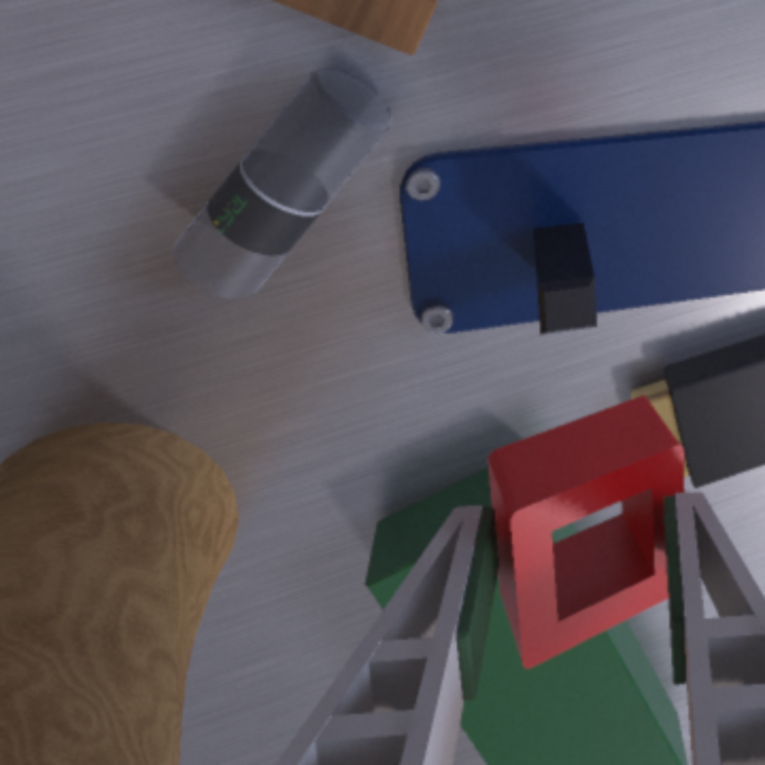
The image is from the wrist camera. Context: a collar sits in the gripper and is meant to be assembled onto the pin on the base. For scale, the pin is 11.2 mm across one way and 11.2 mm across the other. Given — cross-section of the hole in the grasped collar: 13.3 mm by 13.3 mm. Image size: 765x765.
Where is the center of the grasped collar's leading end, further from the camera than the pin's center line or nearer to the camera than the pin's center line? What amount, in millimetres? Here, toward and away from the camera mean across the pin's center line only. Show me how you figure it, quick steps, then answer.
Leading end at [575, 491], pin at [567, 309]
Gap along the axis ≈ 45.0 mm
Pushed straight on, it lands at [555, 306]
Its miss has a component of 5.5 px nearer to the camera
Scale that way ≈ 4.6 px/mm
Offset = 5.5 / 4.6 = 1.2 mm
Answer: nearer, 1.2 mm

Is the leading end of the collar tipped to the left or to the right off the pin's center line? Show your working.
Leading end at [575, 491]
10 mm back along its center line: [602, 548]
If it were straight, that would be at [581, 556]
The difference has a component of 22.1 px to the right
At about 8.17 px/mm, that's 22.1 / 8.17 = 2.7 mm
Its rear end leans asin(2.7 / 10) = 16° that way, so its leading end points to the left
Answer: left
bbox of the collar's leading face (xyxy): [486, 391, 652, 596]
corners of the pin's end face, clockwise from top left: [544, 292], [588, 286], [591, 326], [546, 332]
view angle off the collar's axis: 46°
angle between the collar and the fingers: 24°
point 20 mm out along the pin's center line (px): [576, 376]
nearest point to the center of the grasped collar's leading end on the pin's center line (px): [591, 495]
